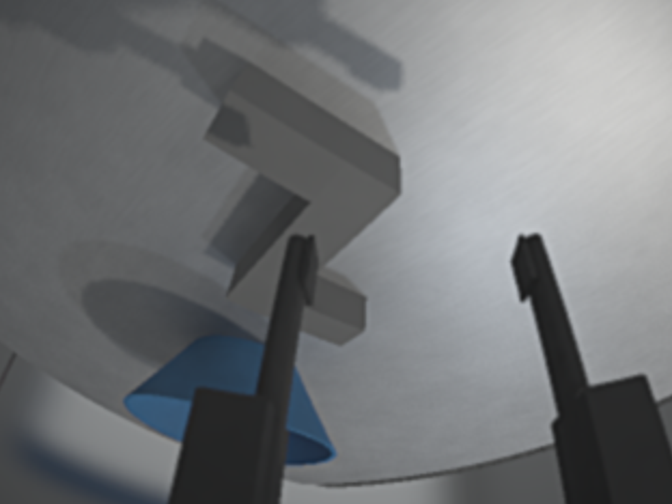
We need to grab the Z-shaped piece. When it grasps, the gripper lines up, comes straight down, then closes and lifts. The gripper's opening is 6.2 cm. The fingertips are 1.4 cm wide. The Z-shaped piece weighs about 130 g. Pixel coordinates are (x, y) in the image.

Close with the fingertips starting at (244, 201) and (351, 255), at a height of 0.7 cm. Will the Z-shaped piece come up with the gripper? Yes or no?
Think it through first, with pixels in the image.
Way in: clear.
The fingers overlap it by 1.8 cm from their tips.
Width at the pads: 2.6 cm
Once gripped, the pads press on it head-on.
Weight: about 130 g
Center of mass: (301, 238), 0.0 cm horizontally from the middle of where it's gripped
The pads can hold that.
Answer: Yes
